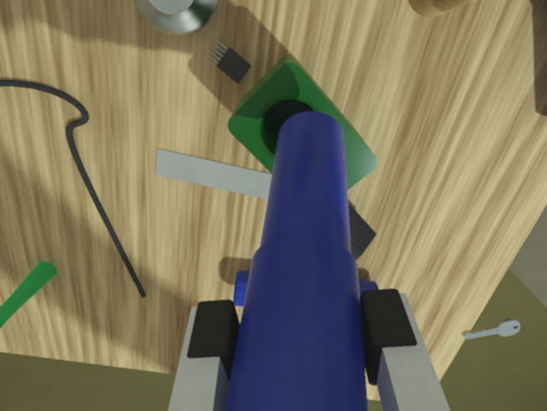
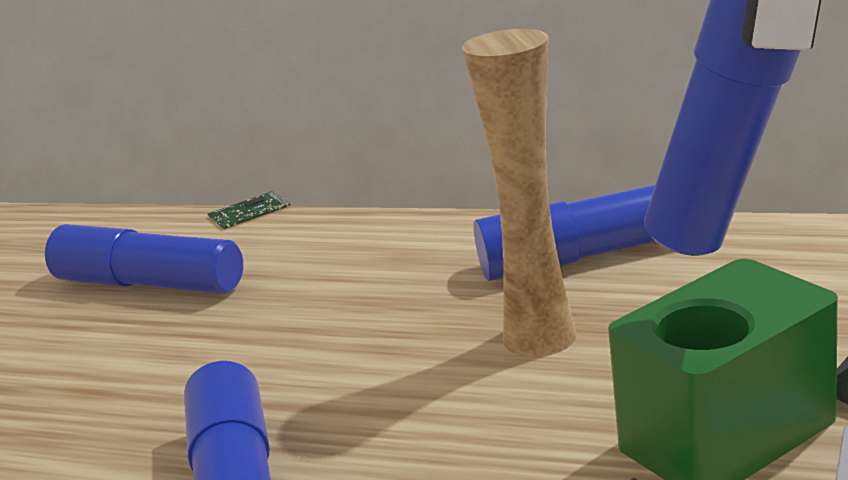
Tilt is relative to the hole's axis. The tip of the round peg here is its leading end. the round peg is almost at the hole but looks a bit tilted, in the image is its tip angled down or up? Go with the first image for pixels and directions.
its tip is angled up.
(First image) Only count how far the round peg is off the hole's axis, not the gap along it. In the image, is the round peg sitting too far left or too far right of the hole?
Right
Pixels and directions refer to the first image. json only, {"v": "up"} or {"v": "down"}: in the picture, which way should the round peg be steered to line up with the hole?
{"v": "down"}
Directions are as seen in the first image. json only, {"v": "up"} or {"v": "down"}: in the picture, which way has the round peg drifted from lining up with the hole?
{"v": "up"}
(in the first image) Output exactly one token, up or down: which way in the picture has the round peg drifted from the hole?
up
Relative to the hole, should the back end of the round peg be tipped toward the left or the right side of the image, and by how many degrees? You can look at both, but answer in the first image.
Toward the right side, 5 degrees
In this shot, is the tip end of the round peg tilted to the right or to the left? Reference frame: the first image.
It's tilted to the right.
